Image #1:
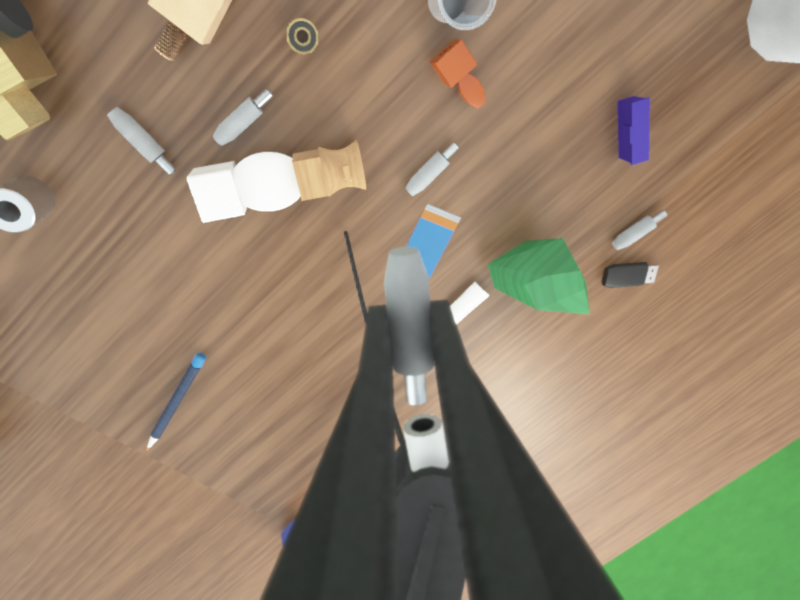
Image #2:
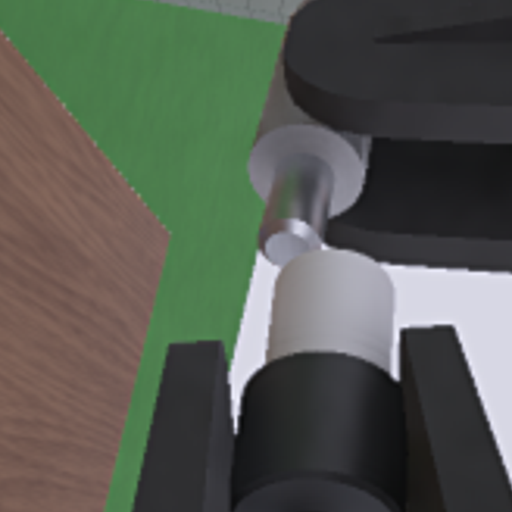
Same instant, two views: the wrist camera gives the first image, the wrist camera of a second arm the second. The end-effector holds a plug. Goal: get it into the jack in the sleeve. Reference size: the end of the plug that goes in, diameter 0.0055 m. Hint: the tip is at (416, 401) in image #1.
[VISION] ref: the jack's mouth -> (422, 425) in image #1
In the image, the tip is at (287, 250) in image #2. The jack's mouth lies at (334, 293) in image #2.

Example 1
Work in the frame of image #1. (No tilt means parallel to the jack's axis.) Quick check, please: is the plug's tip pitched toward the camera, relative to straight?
No
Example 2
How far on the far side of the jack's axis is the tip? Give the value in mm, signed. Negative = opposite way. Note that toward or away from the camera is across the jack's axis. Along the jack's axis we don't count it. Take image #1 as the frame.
4.2
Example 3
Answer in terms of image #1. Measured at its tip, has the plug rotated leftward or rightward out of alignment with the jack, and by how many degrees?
Leftward, 4.5°
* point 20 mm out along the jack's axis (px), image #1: (410, 355)
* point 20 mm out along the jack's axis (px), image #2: (347, 137)
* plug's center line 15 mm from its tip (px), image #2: (311, 147)
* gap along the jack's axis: 4.5 mm
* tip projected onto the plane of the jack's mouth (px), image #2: (283, 288)
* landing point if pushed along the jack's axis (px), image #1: (419, 416)
